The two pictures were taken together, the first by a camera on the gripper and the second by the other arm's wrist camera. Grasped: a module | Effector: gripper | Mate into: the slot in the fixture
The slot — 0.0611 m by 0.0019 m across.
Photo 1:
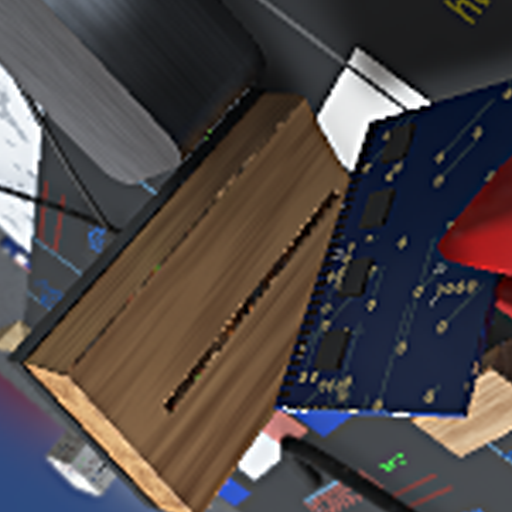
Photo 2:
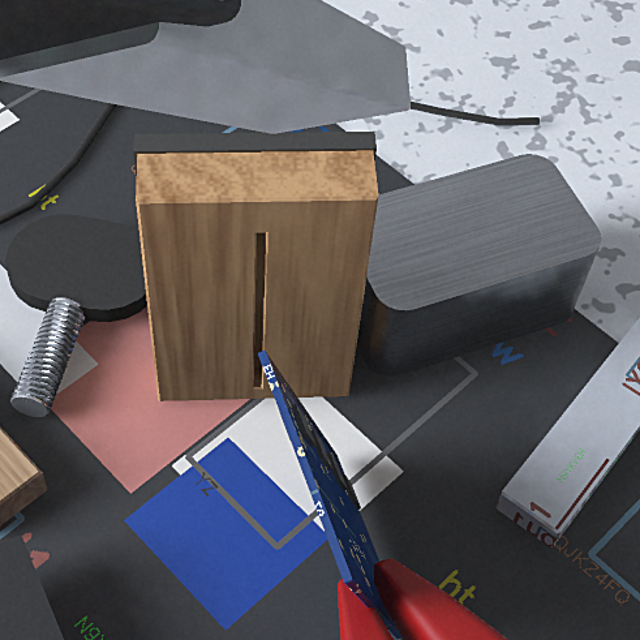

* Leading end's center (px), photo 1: (326, 259)
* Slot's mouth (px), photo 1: (258, 293)
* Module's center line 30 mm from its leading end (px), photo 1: (431, 243)
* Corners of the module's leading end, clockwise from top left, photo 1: (367, 126), (372, 130), (281, 406), (274, 403)
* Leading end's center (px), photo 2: (301, 408)
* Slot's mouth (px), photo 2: (259, 318)
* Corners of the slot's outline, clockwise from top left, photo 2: (256, 235), (266, 235), (261, 386), (253, 387)
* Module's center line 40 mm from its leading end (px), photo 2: (366, 576)
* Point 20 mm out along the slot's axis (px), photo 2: (262, 395)
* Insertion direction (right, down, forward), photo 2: [-0.05, -0.81, 0.58]
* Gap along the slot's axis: 21 mm
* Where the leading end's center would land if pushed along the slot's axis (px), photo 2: (296, 329)
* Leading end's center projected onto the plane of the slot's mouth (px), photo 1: (253, 247)
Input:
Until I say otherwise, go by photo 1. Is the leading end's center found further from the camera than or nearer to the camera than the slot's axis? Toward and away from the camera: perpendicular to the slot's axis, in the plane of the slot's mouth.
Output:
Nearer
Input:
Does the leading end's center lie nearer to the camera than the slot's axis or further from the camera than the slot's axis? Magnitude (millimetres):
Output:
Nearer, 4 mm
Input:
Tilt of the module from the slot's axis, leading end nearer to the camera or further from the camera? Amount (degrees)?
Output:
Further, 12 degrees
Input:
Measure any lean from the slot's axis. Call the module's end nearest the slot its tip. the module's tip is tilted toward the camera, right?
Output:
no
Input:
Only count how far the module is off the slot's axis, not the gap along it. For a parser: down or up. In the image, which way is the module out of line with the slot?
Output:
up
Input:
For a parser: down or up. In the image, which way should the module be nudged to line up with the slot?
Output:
down
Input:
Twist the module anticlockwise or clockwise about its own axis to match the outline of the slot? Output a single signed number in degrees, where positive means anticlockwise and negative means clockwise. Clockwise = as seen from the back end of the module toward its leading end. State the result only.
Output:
-19
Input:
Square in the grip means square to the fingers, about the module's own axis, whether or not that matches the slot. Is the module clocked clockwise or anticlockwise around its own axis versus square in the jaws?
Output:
Anticlockwise
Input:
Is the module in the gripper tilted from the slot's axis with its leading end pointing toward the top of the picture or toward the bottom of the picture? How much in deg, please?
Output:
Down, 10 degrees
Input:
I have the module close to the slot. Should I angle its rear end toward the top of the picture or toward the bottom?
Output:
Bottom
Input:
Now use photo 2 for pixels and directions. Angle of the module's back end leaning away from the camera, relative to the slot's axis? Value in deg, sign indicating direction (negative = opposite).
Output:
2
